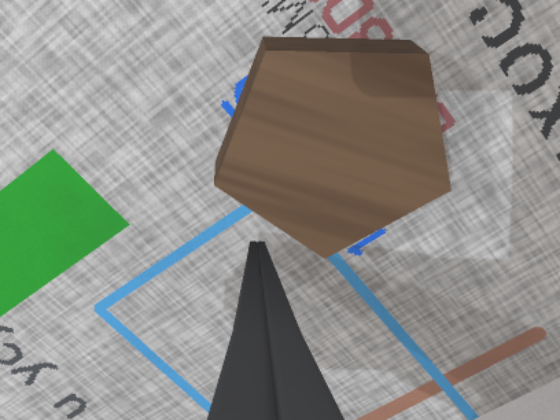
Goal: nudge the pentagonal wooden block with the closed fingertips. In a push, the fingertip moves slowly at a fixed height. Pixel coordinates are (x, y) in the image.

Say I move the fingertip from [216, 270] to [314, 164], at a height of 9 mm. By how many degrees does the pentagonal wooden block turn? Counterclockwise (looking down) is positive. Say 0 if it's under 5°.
0
